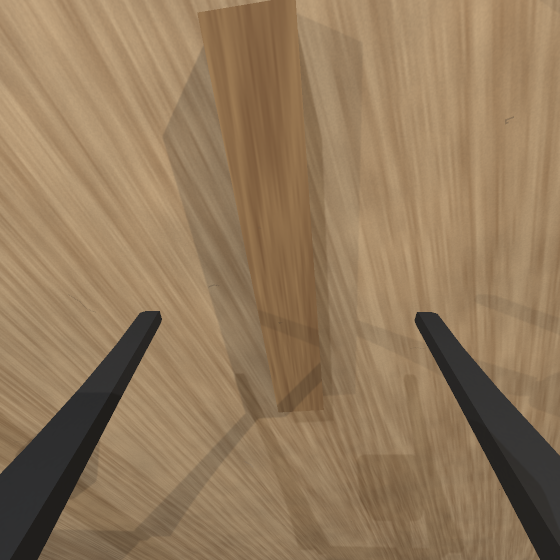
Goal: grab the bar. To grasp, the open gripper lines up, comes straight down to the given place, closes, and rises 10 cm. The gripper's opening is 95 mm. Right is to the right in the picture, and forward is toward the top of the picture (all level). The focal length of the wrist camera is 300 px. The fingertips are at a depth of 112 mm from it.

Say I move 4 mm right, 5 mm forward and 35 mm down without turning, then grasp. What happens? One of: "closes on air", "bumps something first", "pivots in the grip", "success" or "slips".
success
